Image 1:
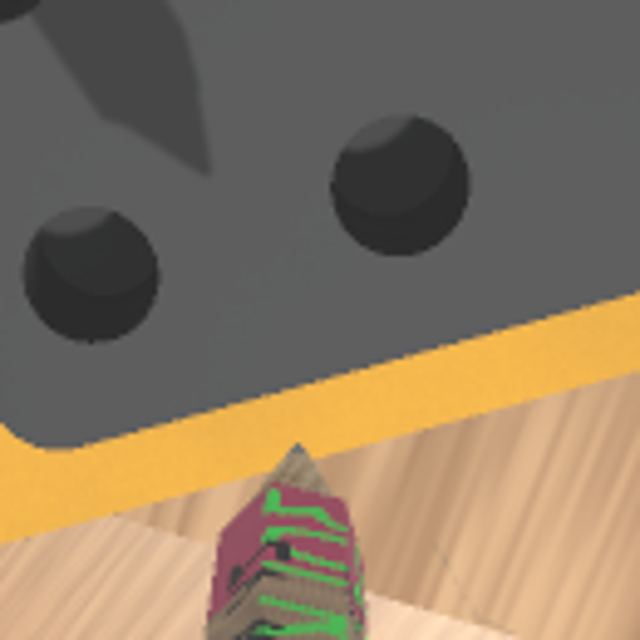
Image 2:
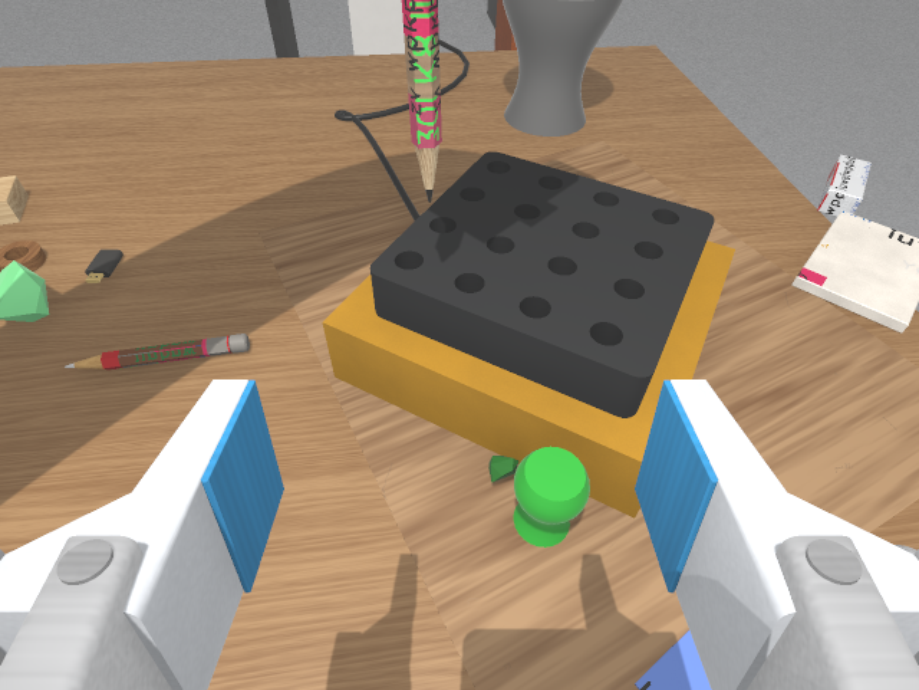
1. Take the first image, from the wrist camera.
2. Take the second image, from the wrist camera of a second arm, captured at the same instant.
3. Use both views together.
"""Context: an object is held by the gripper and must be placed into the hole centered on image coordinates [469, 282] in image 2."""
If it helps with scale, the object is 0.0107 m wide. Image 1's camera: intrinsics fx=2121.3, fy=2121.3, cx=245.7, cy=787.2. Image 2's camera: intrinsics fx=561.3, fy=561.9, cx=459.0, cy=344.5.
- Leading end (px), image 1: (298, 450)
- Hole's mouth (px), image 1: (400, 187)
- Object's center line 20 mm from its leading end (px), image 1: (293, 533)
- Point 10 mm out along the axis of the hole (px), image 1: (407, 208)
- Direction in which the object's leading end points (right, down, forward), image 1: [0.04, -0.44, 0.90]
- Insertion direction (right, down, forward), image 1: [0.00, -0.45, 0.89]
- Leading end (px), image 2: (429, 201)
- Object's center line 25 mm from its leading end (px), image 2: (426, 138)
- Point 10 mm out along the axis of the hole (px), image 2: (470, 265)
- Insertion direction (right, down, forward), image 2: [-0.02, 0.68, 0.74]
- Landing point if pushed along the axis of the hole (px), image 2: (431, 285)
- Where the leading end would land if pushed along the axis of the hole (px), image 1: (288, 320)

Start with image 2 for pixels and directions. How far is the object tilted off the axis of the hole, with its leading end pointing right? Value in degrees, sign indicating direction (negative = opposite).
+1.5

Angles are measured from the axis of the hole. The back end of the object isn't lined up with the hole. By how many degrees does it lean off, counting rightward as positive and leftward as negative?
-1.5°

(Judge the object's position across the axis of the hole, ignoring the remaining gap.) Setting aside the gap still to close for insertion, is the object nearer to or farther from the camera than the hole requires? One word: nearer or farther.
nearer

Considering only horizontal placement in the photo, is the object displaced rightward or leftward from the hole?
It's displaced leftward.

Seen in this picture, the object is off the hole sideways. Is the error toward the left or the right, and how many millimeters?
Toward the left, 17 mm

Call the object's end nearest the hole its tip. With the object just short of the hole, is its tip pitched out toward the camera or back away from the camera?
Out toward the camera
